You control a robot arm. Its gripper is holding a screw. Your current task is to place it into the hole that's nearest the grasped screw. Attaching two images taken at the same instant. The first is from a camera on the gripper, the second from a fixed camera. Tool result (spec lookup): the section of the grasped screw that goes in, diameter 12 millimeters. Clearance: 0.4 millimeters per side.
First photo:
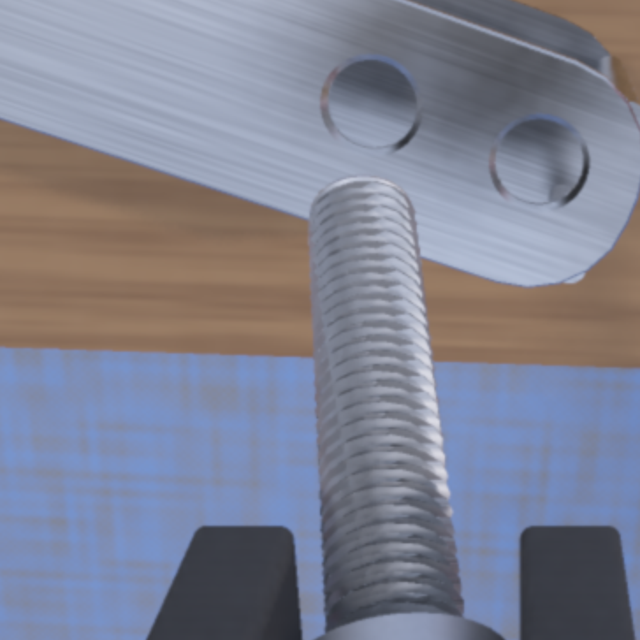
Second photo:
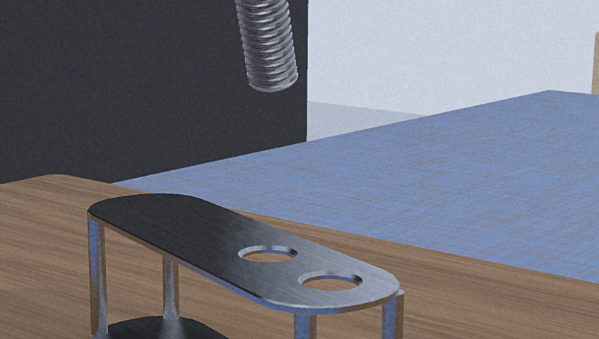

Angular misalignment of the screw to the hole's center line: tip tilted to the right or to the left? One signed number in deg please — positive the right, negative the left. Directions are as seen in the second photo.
8
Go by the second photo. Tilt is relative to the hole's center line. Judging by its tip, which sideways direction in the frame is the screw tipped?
Right
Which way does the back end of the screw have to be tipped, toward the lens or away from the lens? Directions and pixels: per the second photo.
Away from the lens
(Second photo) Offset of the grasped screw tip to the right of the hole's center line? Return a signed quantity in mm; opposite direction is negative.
1
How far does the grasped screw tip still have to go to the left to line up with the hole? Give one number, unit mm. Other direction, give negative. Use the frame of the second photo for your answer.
1
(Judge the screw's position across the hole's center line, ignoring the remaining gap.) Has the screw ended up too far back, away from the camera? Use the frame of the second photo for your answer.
No
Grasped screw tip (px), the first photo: (361, 213)
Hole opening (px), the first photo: (371, 106)
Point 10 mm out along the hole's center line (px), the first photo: (363, 121)
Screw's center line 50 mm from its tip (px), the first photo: (393, 603)
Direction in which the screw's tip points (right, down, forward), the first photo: [-0.14, -0.73, 0.67]
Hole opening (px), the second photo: (268, 253)
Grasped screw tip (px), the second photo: (273, 79)
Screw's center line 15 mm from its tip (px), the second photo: (264, 22)
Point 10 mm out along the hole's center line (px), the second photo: (268, 214)
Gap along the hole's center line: 43 mm
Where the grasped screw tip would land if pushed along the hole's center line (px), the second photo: (272, 258)
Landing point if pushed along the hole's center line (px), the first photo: (396, 125)
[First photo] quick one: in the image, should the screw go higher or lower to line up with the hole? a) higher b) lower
a
